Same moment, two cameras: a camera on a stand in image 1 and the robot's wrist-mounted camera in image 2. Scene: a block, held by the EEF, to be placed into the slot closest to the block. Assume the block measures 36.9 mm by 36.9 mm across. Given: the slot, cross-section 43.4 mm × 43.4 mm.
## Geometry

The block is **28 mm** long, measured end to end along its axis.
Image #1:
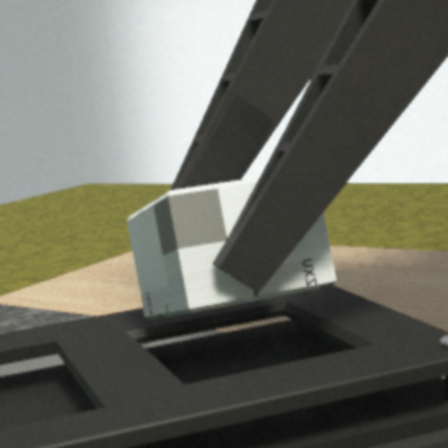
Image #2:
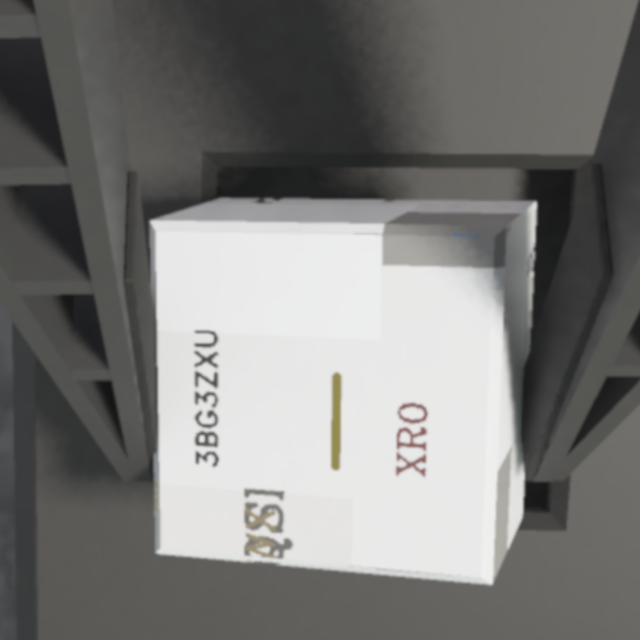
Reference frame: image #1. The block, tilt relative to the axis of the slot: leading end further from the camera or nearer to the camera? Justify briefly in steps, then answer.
If it were straight, the block would be seen about 75° from end-on
It's seen about 90° from end-on
Its back end leans 90 - 75 = 15° further from the camera, so its leading end points nearer to the camera
Answer: nearer
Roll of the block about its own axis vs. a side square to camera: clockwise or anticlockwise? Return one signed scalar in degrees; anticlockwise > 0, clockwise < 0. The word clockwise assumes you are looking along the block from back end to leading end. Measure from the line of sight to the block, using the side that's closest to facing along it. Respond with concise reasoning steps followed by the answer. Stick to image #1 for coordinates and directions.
Across its leading end, its midline runs from [169, 316] to [299, 291]
Square to the camera, that would run from [166, 316] to [305, 290]
So it's rolled about 22° anticlockwise
Answer: 22
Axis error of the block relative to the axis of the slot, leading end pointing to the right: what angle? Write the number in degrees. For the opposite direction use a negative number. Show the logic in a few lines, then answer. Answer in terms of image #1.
Leading end at [235, 303]
20 mm back along its center line: [221, 224]
If it were straight, that would be at [229, 224]
The difference has a component of 8.3 px to the left
At about 4.11 px/mm, that's 8.3 / 4.11 = 2.0 mm
Its back end leans asin(2.0 / 20) = 6° that way, so its leading end points to the right
Answer: 6
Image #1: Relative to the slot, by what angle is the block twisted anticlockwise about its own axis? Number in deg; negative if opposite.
2
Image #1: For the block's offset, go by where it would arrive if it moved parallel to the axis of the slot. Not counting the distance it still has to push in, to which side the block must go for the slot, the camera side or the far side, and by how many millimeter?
To the camera side, 2.6 mm.
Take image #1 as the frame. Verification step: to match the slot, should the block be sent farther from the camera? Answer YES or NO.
NO
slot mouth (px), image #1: [241, 337]
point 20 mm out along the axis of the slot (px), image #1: [234, 258]
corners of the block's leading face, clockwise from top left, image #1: [150, 319], [271, 296], [331, 286], [192, 312]
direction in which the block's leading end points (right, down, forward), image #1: [0.19, 0.98, 0.02]
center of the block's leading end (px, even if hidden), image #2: [371, 354]
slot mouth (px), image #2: [388, 345]
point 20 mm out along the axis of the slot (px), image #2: [403, 378]
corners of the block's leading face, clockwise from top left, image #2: [231, 205], [527, 209], [514, 506], [232, 484]
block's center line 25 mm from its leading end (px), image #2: [322, 397]
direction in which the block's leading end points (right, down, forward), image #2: [0.36, -0.25, 0.90]
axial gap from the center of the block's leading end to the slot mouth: 8.1 mm
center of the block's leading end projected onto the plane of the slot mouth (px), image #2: [366, 342]
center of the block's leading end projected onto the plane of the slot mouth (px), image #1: [238, 334]
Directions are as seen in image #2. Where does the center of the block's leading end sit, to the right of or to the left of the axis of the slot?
left
